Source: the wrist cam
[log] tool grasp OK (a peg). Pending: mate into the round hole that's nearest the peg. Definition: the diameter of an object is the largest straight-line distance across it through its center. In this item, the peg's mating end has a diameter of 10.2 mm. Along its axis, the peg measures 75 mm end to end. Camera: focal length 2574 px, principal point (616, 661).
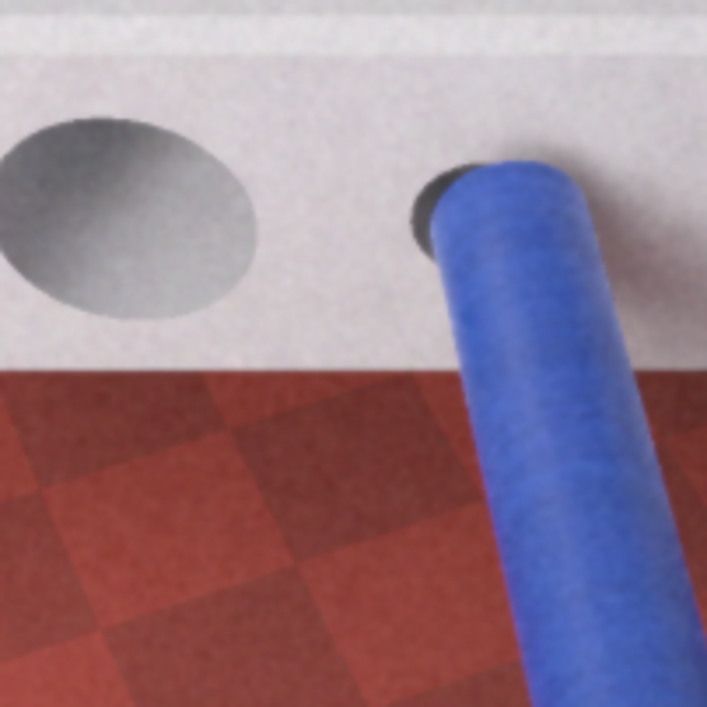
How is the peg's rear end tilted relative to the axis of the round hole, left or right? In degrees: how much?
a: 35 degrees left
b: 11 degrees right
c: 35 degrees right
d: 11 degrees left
b

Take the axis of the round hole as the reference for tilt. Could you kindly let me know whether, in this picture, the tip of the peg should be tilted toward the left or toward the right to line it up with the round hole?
The tip should be tilted toward the right.

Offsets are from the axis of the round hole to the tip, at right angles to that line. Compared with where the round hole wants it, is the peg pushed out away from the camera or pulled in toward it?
Pulled in

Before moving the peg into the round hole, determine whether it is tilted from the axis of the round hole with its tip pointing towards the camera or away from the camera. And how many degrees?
away, 1 degree

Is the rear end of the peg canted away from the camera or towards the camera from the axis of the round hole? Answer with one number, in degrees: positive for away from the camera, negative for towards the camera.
-1

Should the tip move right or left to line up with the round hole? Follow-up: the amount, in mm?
left, 1.3 mm

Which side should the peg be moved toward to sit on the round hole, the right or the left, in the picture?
left
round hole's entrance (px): (489, 223)
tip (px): (509, 222)
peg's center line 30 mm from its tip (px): (595, 572)
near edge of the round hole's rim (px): (491, 162)
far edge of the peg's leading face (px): (507, 282)
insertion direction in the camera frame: [0.00, -0.78, 0.62]
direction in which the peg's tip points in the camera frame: [-0.19, -0.77, 0.61]
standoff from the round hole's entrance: 3.8 mm
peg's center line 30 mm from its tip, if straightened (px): (495, 581)
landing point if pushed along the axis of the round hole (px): (510, 183)
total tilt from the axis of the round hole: 11 degrees
